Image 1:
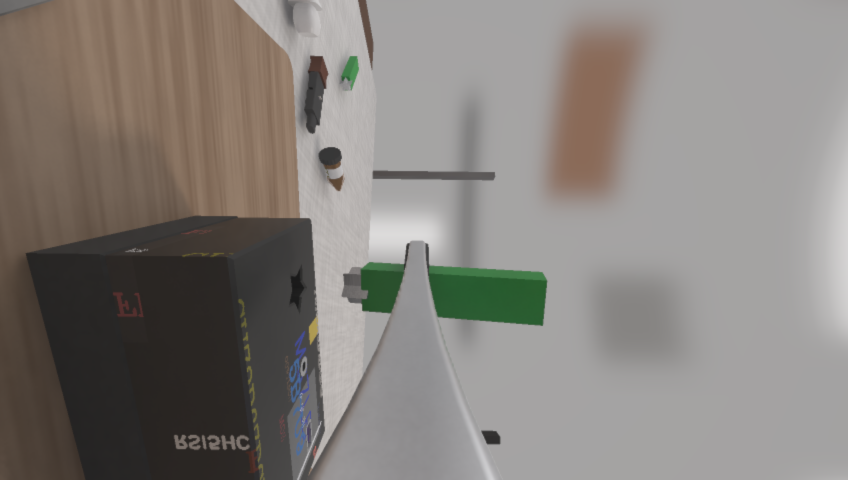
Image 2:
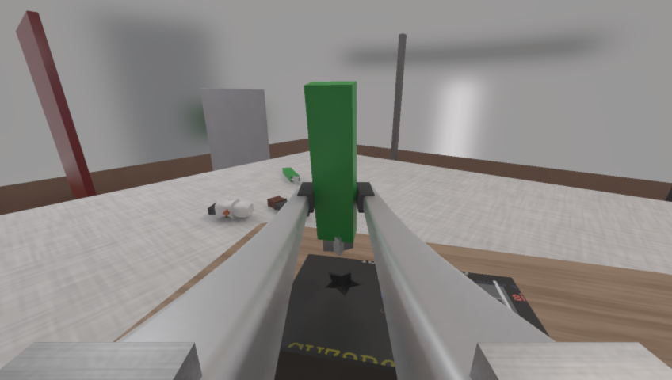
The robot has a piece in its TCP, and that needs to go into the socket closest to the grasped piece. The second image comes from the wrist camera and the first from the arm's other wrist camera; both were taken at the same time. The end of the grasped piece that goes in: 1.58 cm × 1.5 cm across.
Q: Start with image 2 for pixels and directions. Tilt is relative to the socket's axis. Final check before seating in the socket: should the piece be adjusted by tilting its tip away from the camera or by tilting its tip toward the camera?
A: It should be adjusted by tilting its tip 9° toward the camera.
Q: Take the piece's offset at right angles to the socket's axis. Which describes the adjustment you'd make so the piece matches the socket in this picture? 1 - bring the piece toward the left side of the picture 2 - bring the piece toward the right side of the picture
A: 2
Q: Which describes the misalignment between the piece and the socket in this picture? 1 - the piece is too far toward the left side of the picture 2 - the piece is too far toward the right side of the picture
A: 1
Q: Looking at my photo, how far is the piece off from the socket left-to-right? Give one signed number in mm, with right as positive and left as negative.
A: -2.3 mm
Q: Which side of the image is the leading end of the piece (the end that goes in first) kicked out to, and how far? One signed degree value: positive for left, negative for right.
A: -2°
